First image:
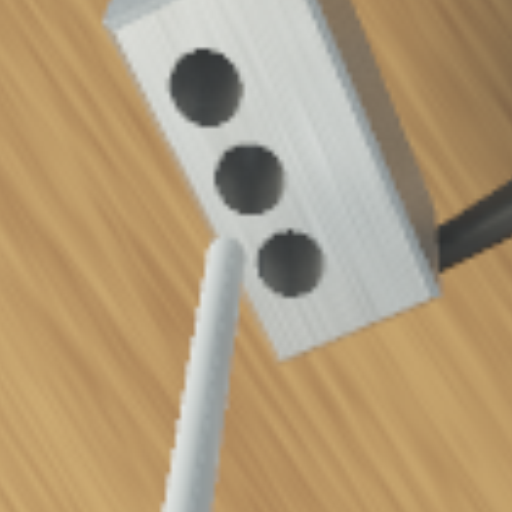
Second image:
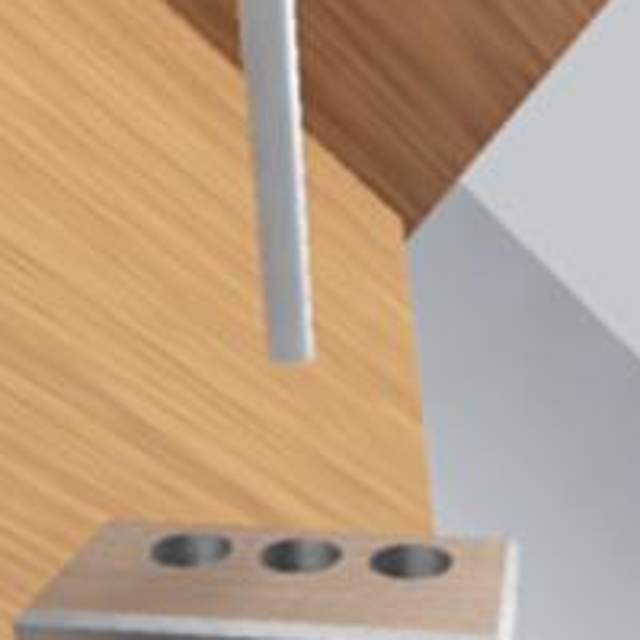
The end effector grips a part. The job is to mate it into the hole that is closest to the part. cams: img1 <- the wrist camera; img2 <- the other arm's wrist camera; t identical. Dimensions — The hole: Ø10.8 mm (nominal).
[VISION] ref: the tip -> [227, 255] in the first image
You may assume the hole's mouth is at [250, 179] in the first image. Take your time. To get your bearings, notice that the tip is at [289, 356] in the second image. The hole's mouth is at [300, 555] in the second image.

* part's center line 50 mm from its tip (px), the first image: [198, 440]
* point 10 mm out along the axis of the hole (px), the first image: [246, 207]
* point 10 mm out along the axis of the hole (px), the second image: [294, 479]
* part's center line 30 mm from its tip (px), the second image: [268, 44]
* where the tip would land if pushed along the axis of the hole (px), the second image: [303, 548]
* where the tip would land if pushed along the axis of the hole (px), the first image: [237, 186]

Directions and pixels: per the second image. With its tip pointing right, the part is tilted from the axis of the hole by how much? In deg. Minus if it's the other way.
0

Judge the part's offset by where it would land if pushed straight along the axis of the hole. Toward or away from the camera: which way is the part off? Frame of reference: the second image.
Away from the camera

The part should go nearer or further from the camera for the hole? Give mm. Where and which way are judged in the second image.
Nearer, 2 mm.
